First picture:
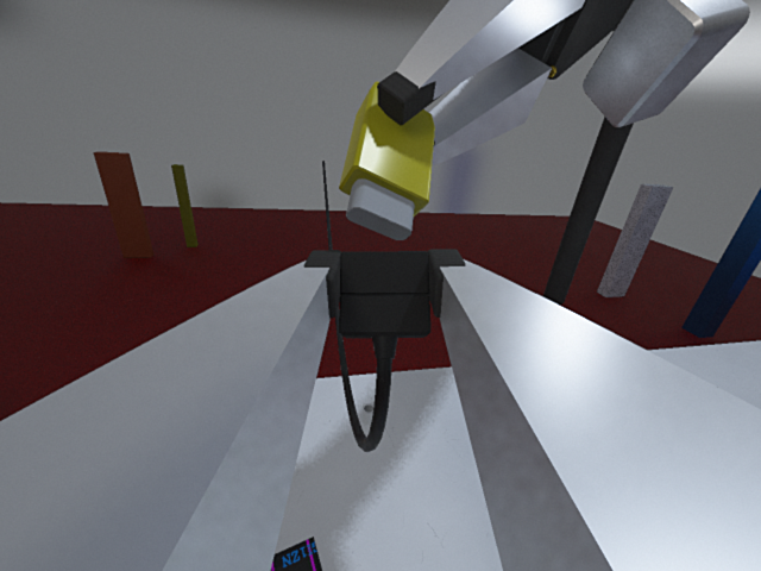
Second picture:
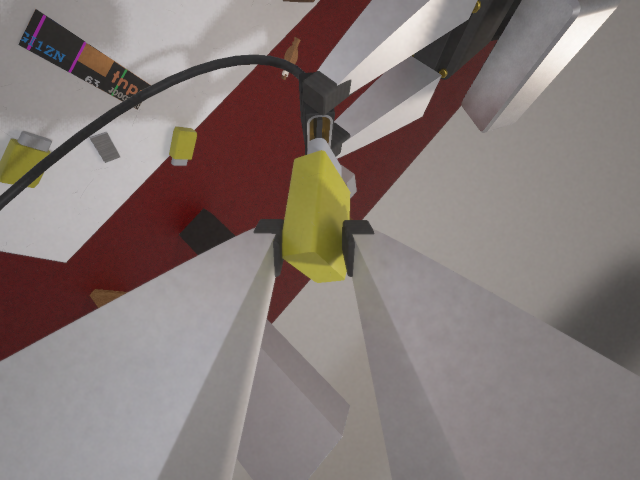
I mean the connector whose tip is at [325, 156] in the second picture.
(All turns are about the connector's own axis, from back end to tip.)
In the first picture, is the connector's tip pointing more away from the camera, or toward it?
toward

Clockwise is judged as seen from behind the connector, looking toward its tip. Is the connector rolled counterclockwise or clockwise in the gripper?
counterclockwise

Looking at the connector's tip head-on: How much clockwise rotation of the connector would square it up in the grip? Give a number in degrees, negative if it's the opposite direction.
-28
